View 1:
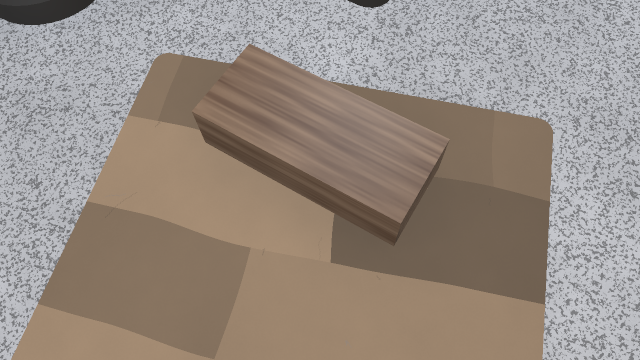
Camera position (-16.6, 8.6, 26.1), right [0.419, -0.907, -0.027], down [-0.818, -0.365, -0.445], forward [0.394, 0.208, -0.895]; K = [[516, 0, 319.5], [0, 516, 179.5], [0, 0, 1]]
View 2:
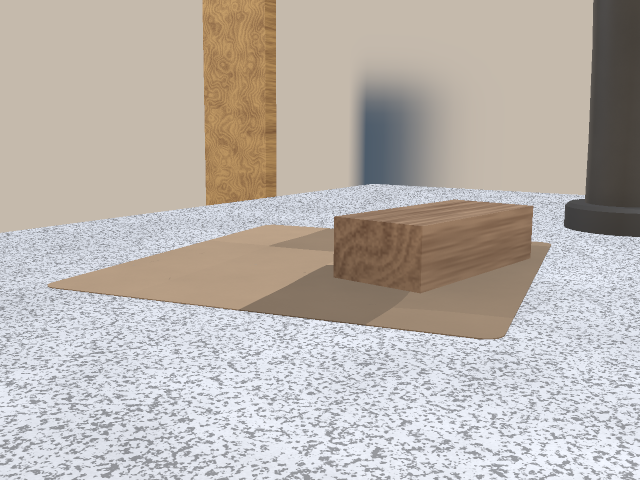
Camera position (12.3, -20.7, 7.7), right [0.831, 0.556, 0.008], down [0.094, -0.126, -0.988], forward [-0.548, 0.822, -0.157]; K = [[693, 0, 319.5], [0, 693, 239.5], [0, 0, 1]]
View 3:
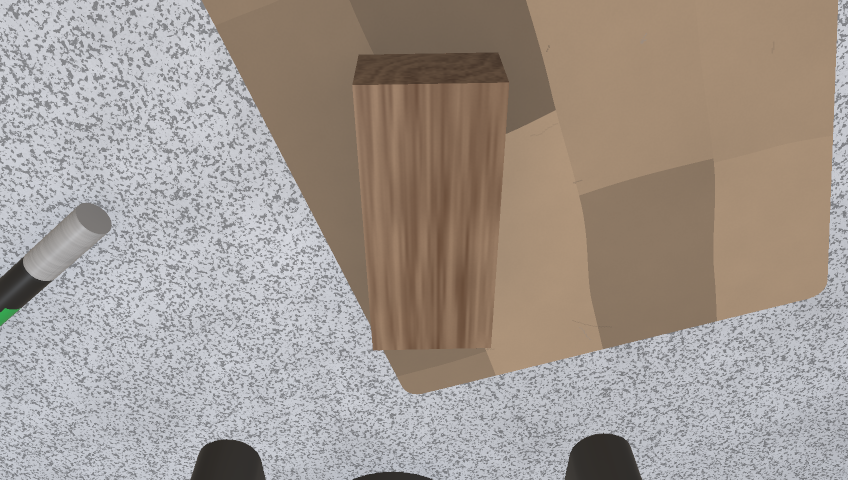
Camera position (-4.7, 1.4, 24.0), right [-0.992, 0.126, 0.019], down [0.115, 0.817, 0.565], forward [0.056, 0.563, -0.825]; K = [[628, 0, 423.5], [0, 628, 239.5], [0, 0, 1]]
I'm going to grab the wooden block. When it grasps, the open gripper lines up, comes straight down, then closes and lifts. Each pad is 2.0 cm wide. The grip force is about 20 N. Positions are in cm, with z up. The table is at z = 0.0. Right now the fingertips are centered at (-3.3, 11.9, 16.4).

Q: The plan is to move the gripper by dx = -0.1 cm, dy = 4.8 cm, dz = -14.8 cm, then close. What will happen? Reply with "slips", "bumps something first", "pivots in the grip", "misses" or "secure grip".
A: secure grip
